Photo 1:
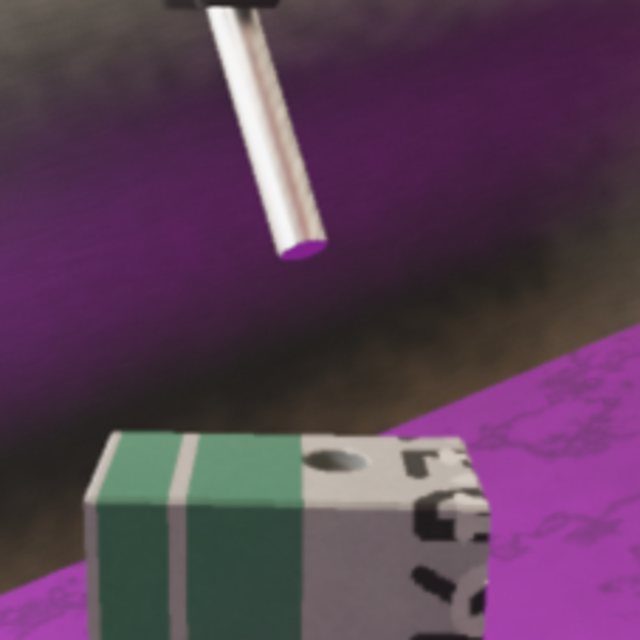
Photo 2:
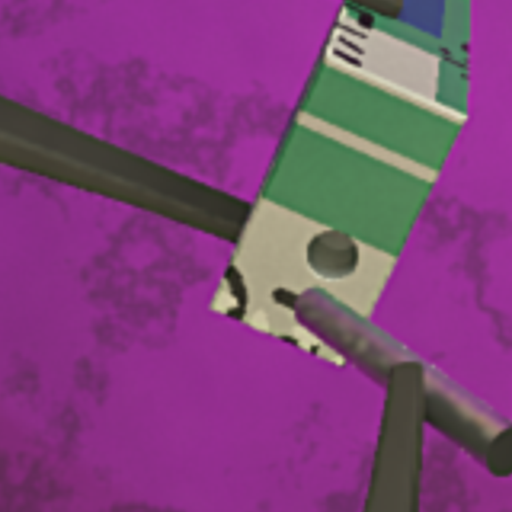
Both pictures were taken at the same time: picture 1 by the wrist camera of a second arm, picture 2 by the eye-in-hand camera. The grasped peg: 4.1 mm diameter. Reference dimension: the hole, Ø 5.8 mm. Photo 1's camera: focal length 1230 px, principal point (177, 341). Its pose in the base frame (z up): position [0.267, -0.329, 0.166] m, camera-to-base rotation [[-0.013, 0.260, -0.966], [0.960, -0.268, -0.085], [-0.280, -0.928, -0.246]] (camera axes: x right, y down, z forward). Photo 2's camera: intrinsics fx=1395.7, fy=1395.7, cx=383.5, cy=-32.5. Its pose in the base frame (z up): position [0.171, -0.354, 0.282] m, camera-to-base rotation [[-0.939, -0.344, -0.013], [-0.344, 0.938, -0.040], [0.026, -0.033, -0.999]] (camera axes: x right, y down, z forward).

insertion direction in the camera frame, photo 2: [0.07, -0.22, 0.97]
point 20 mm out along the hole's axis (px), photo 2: (310, 342)
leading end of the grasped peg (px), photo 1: (303, 249)
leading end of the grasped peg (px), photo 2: (312, 307)
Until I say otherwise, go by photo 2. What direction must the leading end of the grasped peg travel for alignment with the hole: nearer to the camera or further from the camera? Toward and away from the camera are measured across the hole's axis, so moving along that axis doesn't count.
further
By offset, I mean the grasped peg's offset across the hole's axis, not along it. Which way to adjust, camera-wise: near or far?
Far.
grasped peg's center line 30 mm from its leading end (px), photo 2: (490, 438)
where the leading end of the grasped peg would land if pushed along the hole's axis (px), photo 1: (300, 464)
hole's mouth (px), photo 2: (332, 255)
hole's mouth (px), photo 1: (335, 459)
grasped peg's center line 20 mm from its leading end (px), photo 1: (242, 47)
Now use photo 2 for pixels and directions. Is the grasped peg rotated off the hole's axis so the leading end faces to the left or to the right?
left
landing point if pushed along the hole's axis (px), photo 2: (332, 227)
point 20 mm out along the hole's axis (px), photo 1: (340, 239)
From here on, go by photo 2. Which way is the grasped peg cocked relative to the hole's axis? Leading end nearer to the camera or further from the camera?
further
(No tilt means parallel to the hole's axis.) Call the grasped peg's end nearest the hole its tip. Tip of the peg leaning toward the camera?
No
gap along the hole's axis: 19 mm
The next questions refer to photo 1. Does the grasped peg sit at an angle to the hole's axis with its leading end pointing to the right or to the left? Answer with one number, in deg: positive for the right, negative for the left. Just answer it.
17
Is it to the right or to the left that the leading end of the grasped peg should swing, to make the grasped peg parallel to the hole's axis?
left
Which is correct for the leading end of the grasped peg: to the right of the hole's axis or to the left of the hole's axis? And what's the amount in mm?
left, 3 mm
